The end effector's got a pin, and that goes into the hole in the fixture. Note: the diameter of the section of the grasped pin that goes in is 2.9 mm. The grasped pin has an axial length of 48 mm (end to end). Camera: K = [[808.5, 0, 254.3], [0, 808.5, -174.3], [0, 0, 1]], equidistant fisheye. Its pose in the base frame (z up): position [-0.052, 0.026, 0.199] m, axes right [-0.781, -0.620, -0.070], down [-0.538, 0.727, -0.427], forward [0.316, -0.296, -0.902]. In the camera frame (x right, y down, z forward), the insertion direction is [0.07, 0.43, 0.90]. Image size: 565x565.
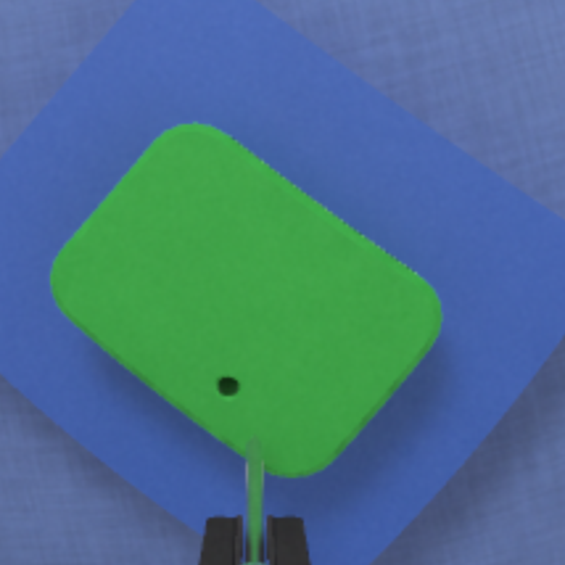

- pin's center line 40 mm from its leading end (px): (254, 552)
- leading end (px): (254, 435)
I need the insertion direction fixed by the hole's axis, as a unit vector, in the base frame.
[0.00, 0.00, -1.00]
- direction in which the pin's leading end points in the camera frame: [0.00, 0.27, 0.96]
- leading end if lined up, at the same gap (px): (227, 389)
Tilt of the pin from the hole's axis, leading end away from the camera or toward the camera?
toward
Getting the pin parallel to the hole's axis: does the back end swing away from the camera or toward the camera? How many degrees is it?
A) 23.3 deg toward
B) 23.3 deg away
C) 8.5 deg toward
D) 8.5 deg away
C
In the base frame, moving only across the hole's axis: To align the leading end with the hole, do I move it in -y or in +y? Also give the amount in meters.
-y, 0.0041 m
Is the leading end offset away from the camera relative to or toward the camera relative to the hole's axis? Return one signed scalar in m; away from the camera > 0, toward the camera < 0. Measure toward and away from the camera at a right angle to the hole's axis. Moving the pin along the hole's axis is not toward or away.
0.0075
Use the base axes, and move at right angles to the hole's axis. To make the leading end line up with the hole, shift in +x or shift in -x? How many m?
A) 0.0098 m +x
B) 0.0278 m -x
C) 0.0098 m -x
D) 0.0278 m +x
A
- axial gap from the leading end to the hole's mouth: 0.0016 m
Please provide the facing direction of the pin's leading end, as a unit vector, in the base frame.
[0.16, -0.09, -0.98]
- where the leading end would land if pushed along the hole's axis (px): (255, 432)
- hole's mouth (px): (227, 387)
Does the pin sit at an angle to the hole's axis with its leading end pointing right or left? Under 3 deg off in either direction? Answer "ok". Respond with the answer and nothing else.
left
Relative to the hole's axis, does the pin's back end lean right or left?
right
